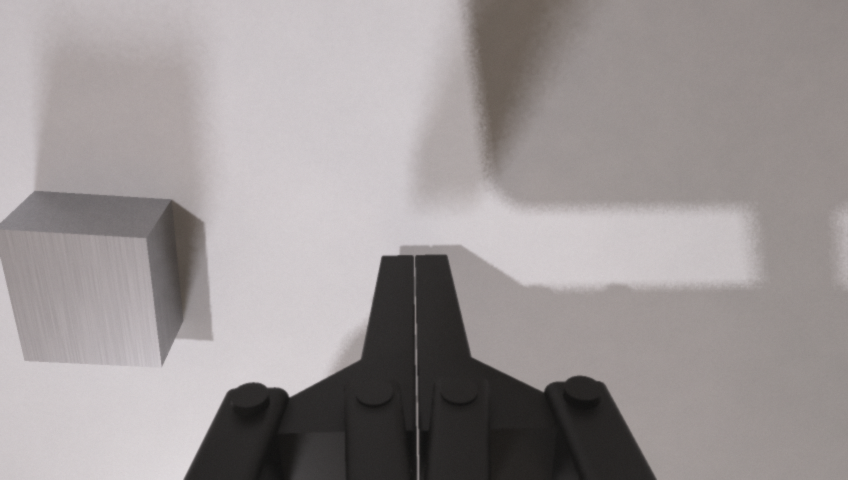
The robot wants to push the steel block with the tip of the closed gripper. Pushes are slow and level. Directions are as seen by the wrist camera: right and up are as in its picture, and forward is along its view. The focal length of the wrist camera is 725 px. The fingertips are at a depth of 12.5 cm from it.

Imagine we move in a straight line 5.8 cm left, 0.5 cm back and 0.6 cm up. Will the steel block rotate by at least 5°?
Yes

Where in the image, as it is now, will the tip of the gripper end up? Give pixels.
(68, 243)
